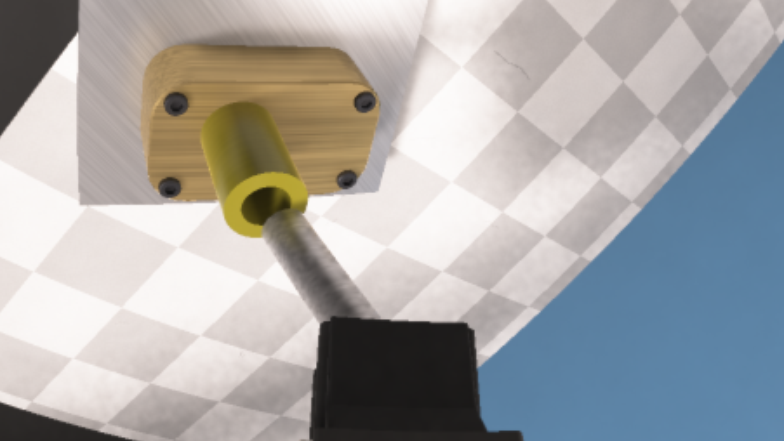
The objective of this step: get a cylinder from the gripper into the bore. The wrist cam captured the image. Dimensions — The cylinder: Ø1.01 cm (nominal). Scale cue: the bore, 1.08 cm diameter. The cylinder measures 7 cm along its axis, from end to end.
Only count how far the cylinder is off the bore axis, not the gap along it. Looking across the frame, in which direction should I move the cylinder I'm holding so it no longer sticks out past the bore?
To the left.
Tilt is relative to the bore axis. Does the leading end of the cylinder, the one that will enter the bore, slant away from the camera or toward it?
toward
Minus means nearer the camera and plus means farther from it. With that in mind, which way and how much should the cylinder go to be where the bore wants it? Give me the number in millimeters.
-6.7 mm
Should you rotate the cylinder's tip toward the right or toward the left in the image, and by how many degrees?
Toward the right, 9°
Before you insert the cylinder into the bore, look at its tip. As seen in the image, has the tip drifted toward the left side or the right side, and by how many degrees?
The left side, 9 degrees
